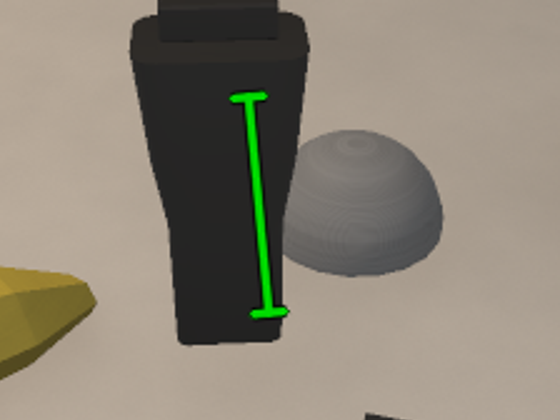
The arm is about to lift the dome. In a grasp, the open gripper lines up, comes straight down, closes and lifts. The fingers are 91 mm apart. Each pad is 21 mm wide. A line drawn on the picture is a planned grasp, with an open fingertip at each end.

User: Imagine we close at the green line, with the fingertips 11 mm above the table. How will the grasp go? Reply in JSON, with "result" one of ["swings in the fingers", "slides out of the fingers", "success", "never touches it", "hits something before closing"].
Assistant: {"result": "slides out of the fingers"}
